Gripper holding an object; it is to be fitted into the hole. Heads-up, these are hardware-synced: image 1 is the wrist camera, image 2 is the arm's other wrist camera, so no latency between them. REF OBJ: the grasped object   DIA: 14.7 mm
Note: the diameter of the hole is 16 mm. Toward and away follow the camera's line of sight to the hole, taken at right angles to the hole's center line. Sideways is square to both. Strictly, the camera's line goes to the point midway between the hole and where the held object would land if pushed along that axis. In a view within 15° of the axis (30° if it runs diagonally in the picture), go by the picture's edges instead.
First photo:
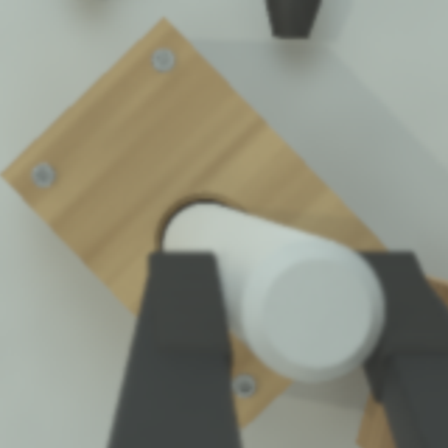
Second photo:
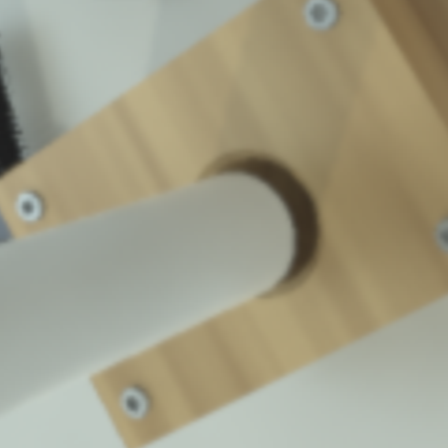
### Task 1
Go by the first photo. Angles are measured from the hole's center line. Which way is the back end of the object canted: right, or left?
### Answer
It's canted right.
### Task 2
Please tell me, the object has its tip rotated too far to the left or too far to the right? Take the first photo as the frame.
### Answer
Too far to the left.
